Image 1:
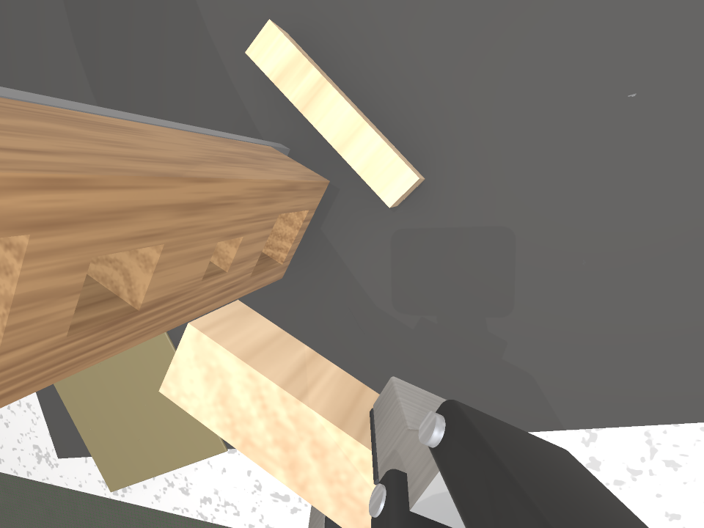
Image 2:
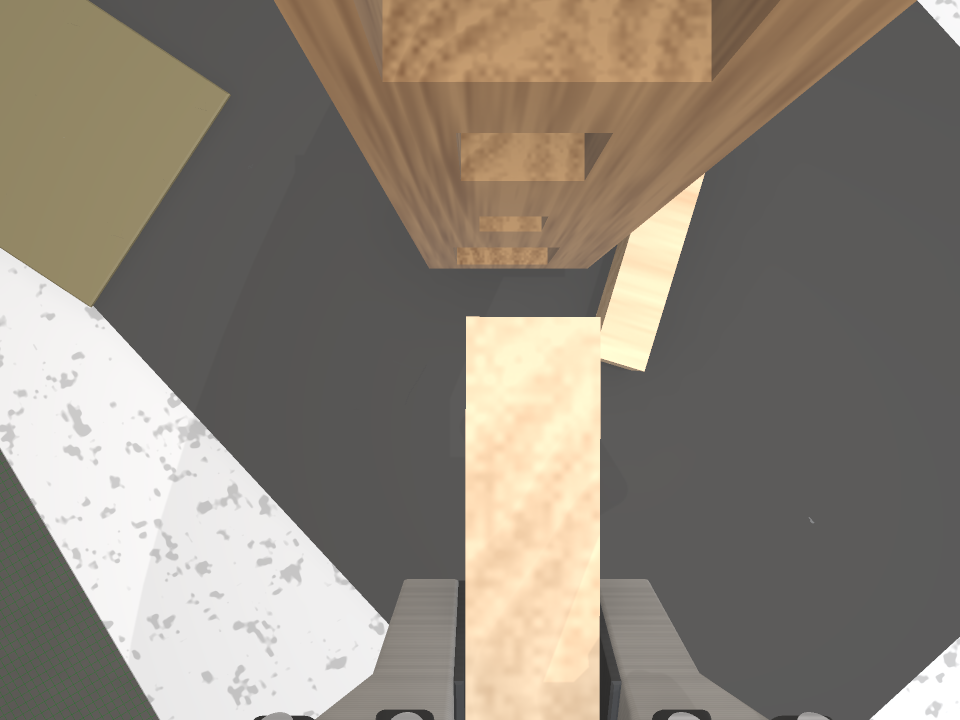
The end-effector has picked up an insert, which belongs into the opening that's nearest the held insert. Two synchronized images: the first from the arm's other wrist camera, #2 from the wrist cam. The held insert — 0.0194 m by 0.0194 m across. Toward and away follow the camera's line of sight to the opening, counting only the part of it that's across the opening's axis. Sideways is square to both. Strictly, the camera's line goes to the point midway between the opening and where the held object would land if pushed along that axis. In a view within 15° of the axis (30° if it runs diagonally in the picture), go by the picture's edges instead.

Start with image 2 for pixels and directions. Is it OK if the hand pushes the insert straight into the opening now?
Yes. It's lined up and straight, so slide it straight in.
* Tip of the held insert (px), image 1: (200, 342)
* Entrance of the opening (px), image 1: (118, 287)
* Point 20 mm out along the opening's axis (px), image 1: (180, 331)
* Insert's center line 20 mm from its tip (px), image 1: (268, 390)
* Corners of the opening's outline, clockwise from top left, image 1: (92, 257), (164, 244), (138, 310), (66, 337)
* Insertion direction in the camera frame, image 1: [-0.84, -0.52, 0.17]
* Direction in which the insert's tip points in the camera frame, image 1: [-0.84, -0.52, 0.16]
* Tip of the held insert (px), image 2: (527, 320)
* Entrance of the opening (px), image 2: (527, 159)
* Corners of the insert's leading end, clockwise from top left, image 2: (465, 316), (600, 316), (577, 324), (468, 324)
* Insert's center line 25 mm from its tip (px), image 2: (527, 476)
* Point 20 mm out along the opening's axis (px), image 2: (527, 286)
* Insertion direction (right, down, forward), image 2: [0.00, -1.00, -0.01]
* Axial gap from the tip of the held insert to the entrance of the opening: 25.5 mm
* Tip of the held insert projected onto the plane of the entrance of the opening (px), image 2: (527, 161)
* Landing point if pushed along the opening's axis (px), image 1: (121, 286)
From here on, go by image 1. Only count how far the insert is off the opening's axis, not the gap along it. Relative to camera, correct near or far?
Near
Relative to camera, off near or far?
Far
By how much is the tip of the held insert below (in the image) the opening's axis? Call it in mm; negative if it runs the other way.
-0.5
